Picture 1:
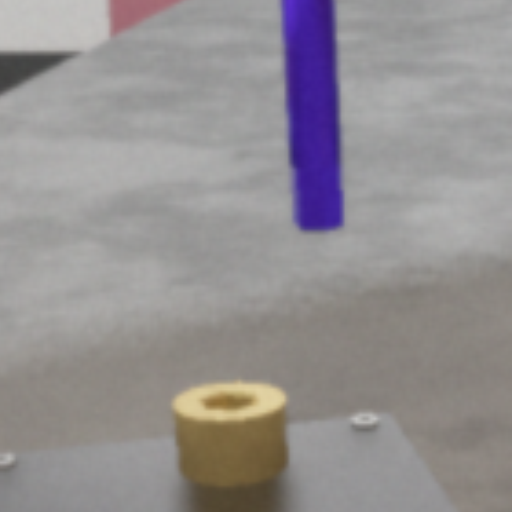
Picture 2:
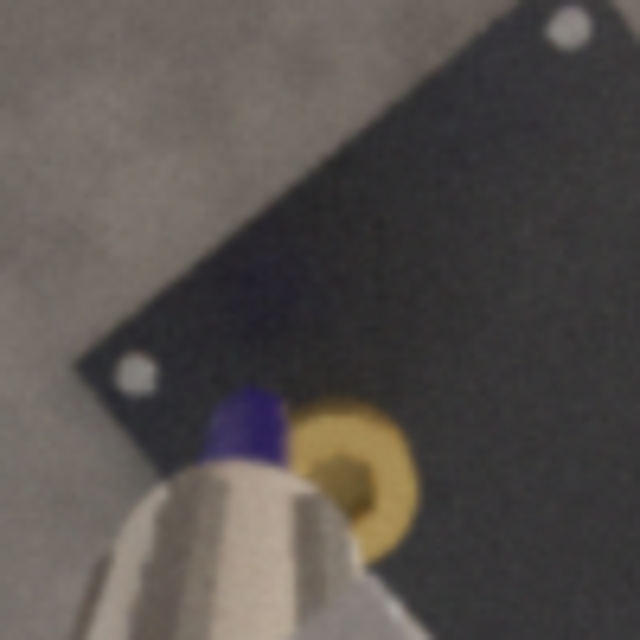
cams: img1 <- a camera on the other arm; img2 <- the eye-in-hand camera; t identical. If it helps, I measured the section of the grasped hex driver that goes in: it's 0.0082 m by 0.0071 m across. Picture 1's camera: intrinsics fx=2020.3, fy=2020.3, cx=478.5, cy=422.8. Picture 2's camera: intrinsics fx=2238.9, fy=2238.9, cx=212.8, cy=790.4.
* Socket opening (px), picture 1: [229, 400]
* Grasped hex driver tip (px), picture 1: [318, 227]
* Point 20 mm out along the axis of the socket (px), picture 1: [221, 277]
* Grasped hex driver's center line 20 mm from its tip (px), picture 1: [312, 97]
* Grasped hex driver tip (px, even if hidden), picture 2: [251, 424]
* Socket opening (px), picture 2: [338, 492]
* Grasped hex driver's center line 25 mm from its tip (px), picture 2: [247, 471]
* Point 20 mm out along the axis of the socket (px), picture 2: [342, 530]
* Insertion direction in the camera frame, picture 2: [0.03, -0.32, 0.95]
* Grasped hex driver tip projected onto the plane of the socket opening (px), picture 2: [254, 383]
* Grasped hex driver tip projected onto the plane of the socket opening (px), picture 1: [326, 390]
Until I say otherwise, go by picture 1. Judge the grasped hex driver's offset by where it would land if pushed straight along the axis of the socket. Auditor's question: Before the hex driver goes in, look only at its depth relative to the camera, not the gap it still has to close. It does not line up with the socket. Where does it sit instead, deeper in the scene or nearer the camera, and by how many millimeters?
Deeper in the scene, 2.3 mm
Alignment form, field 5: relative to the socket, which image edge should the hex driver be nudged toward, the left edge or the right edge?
Left edge
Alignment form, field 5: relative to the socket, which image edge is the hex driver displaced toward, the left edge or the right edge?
Right edge
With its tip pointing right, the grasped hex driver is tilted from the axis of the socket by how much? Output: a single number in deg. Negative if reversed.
0
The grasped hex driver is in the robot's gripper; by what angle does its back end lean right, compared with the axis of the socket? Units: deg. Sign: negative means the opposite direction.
0
